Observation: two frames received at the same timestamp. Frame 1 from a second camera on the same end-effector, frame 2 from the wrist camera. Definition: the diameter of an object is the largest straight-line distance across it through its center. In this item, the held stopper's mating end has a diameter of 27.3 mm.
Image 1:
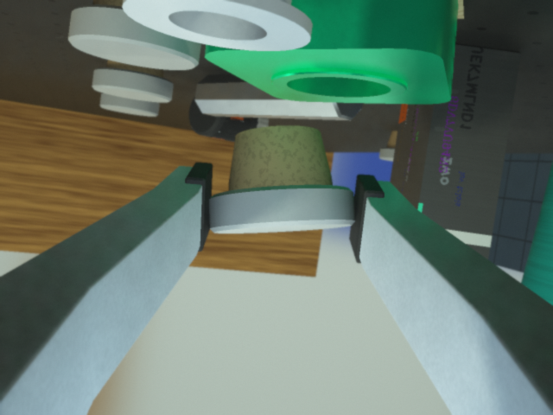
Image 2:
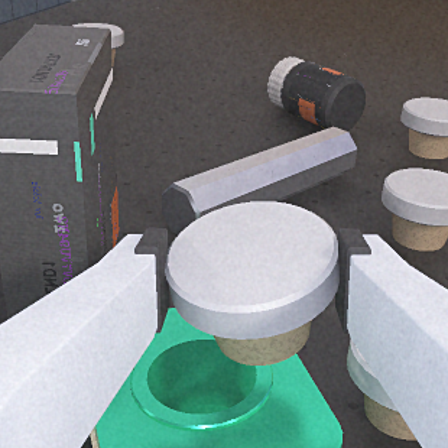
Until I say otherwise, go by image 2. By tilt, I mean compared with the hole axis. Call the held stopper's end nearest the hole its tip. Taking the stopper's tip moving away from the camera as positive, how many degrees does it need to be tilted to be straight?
-5.9°
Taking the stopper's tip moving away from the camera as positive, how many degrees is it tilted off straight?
5.9°
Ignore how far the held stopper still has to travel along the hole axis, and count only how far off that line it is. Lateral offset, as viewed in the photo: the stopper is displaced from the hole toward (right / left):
Right
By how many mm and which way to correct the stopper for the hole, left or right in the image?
15 mm left
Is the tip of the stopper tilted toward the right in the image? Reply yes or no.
yes
